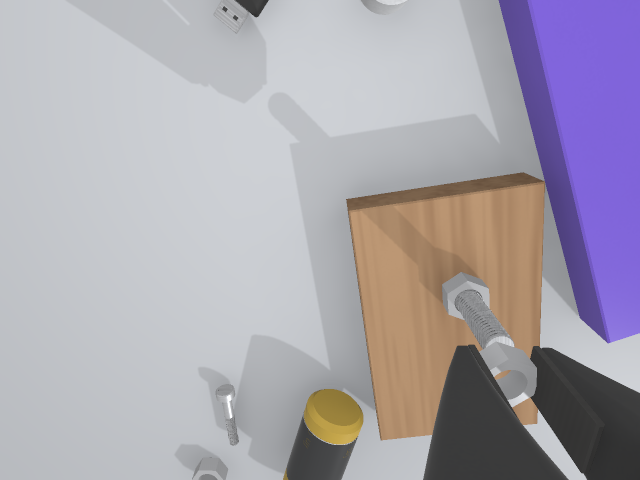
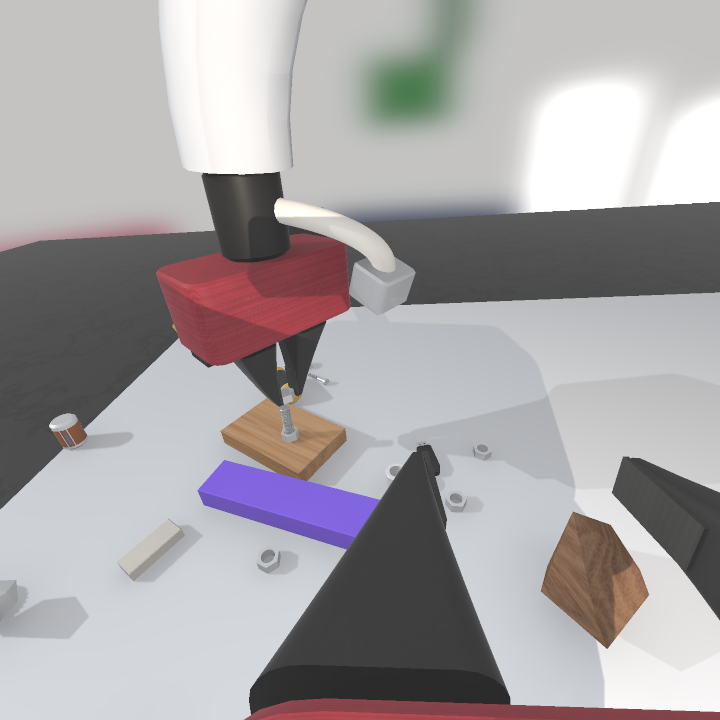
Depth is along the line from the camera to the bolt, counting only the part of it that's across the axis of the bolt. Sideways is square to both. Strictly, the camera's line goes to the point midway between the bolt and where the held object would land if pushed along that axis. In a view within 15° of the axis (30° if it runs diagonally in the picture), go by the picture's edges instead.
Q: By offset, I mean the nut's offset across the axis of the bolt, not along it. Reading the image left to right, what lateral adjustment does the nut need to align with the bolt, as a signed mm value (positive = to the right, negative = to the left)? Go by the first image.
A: +3.2 mm
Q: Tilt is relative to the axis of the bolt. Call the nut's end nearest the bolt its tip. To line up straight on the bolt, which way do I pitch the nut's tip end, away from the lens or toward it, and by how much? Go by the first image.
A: Away from the lens, 2°
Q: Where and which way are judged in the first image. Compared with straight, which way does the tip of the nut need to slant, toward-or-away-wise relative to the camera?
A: Away from the camera
